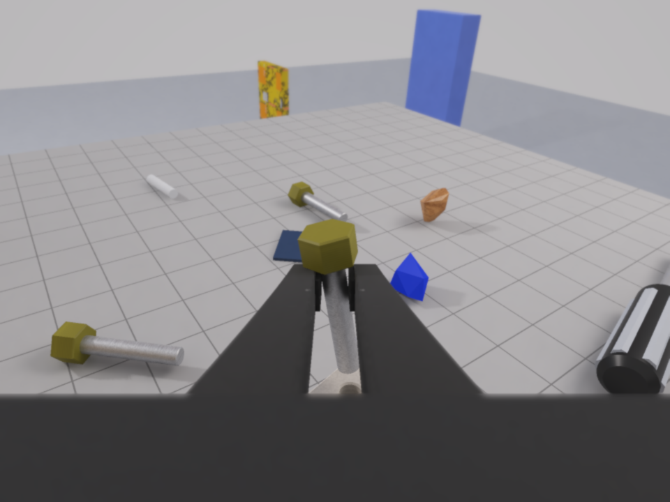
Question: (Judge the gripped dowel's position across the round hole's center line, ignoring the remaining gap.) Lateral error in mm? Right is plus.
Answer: -1 mm
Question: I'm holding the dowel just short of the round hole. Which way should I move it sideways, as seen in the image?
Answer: Right.
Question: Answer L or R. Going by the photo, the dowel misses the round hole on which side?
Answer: L
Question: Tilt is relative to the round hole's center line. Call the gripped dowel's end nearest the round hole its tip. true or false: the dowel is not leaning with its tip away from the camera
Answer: true
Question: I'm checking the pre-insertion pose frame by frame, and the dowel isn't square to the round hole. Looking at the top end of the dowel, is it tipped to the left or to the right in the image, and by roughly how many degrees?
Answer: To the left, about 10.8°
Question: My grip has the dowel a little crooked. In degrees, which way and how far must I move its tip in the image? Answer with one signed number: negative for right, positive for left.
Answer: 10.8°
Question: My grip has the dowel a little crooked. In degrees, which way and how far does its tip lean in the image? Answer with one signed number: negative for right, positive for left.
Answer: -10.8°
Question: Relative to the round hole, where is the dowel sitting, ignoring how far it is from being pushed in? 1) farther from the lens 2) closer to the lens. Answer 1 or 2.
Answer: 1
